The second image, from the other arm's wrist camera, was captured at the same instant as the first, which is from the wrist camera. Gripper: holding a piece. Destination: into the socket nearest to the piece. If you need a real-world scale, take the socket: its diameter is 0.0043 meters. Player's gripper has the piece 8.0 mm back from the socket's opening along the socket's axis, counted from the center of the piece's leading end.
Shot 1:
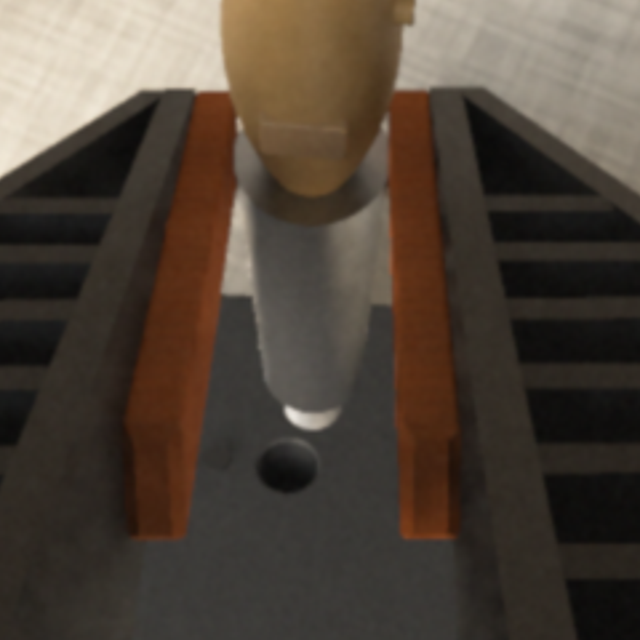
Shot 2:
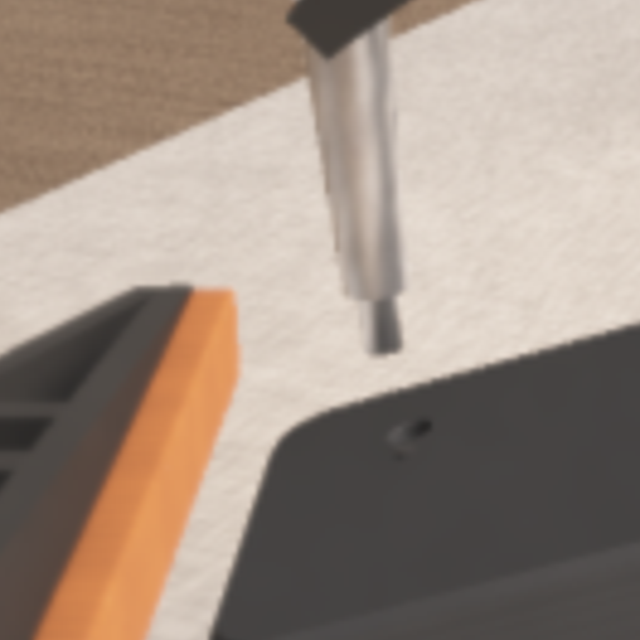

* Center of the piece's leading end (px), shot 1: (312, 402)
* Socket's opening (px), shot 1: (287, 465)
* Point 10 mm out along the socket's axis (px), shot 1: (284, 385)
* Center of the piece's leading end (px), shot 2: (383, 349)
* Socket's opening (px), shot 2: (409, 431)
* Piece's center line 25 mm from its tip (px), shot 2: (352, 91)
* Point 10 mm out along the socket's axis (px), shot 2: (376, 336)
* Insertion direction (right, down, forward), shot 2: [0.29, 0.90, 0.32]
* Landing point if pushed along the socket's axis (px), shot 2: (409, 424)
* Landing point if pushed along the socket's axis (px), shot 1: (314, 466)

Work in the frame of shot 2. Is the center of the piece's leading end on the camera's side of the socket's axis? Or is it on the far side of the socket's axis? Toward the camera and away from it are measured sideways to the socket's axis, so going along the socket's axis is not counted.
Far side

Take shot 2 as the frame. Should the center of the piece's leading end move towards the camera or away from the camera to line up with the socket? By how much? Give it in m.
Towards, 0.0019 m

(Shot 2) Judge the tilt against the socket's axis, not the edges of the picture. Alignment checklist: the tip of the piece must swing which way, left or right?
right

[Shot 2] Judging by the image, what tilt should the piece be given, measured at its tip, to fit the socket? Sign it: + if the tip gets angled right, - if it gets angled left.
12°

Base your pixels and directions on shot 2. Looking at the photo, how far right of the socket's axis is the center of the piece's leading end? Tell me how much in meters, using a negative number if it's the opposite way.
0.0002
